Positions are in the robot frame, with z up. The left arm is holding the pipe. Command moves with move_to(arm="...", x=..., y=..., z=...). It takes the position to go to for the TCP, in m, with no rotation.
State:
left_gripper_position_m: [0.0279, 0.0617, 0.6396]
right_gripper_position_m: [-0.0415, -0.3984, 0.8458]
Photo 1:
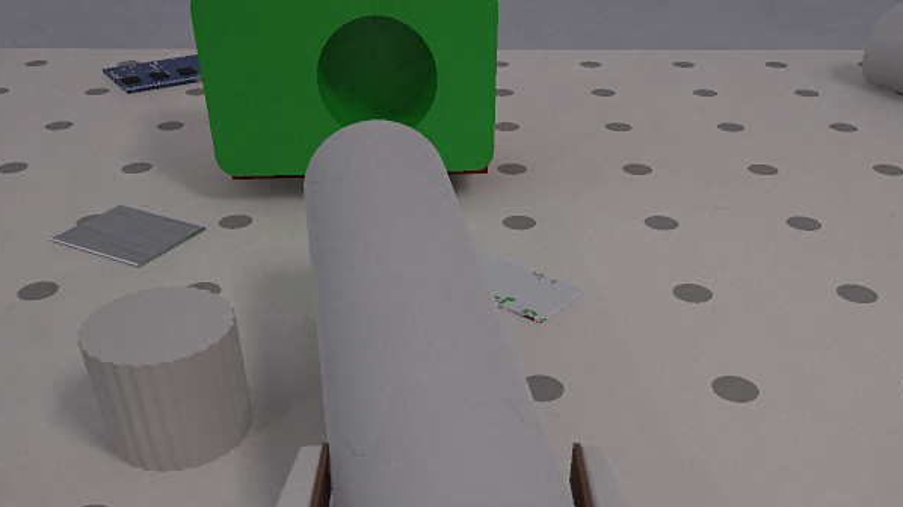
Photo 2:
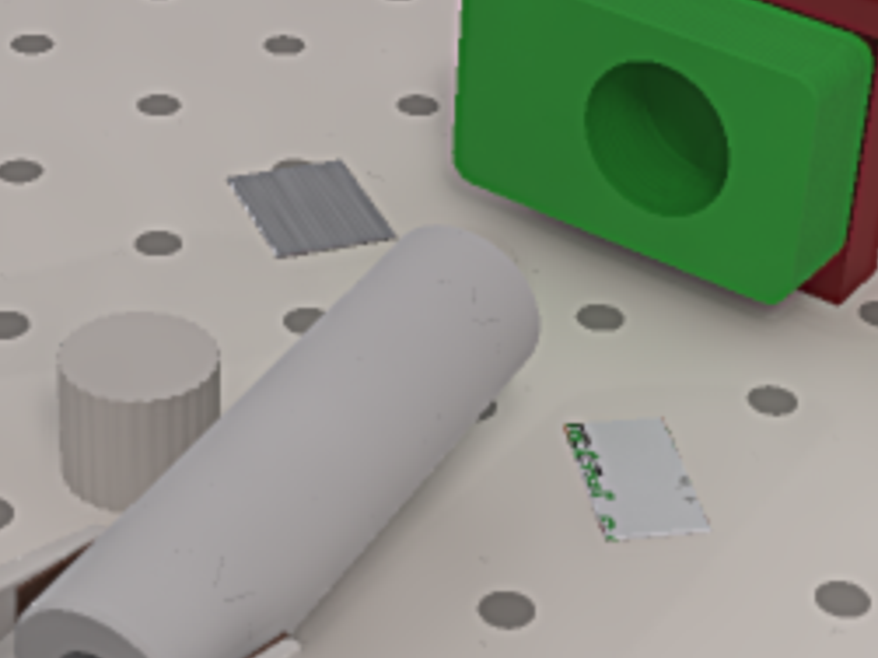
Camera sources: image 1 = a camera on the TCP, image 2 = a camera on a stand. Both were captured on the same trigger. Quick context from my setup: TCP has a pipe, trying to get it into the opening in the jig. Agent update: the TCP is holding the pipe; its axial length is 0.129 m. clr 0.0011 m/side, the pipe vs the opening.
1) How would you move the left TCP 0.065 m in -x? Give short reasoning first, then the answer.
Now at [0.0279, 0.0617, 0.6396]
Move by [-0.0650, 0.0000, 0.0000]
x: 0.0279 - 0.0650 = -0.0371
y: 0.0617 + 0.0000 = 0.0617
z: 0.6396 + 0.0000 = 0.6396
=> move_to(arm="left", x=-0.0371, y=0.0617, z=0.6396)
